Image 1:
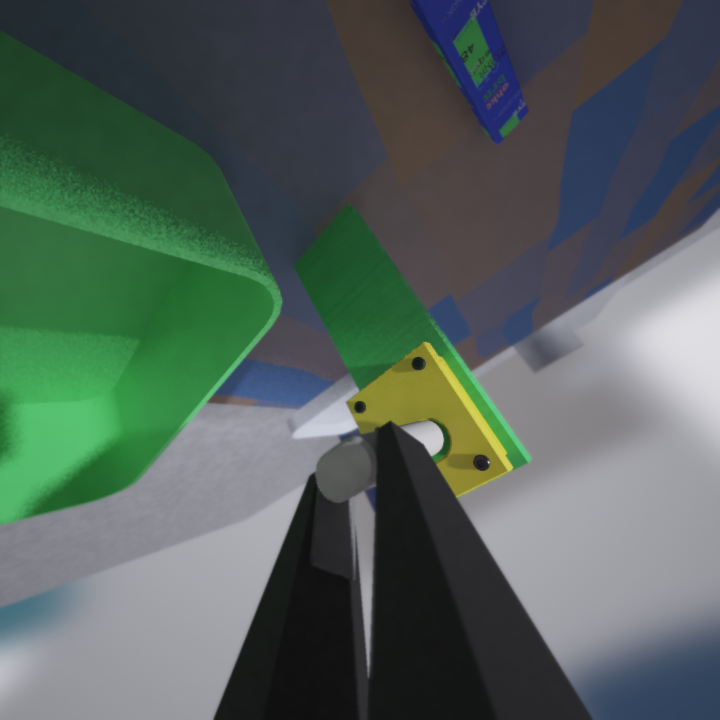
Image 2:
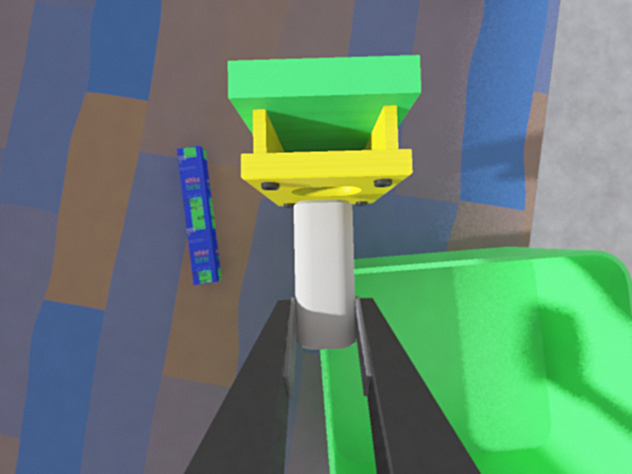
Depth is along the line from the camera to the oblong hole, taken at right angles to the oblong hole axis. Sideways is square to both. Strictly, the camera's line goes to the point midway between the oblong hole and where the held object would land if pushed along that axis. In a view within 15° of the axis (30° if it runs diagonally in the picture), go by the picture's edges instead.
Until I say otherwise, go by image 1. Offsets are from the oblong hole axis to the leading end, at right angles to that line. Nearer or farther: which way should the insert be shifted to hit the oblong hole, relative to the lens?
Farther
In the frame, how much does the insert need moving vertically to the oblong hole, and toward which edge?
1 mm, toward the bottom edge
